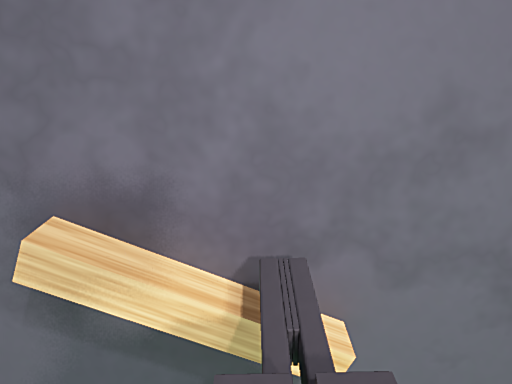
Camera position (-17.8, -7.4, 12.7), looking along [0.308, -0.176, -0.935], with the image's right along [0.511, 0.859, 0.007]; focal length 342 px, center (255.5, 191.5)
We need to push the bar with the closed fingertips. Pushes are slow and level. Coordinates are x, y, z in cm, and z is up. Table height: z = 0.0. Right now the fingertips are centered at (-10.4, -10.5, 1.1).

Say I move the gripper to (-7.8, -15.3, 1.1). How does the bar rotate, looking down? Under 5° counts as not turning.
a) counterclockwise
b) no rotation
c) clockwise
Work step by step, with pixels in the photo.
The push goes from (282, 273) to (217, 363).
In the photo, it goes mostly down.
The center of mass is at (197, 304).
The push's line passes right of the center of mass.
Pushing down, right of the center of mass, turns it clockwise.
Answer: c

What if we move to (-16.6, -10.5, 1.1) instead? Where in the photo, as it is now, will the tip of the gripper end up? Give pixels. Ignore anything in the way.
(195, 142)

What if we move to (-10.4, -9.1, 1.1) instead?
(313, 258)

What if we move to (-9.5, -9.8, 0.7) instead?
(307, 276)
